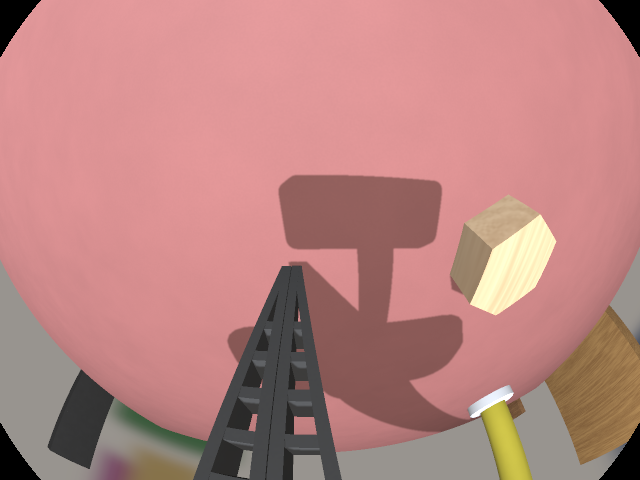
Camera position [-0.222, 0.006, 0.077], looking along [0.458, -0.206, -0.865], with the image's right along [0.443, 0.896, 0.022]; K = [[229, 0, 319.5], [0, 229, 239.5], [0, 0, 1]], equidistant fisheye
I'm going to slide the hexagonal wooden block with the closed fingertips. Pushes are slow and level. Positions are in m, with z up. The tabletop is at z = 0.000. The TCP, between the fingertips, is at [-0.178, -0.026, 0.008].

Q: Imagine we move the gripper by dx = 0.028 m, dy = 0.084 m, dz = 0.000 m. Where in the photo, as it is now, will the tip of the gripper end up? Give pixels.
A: [493, 242]

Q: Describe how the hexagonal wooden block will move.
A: It slides, and turns clockwise by about 10° (seen from above).
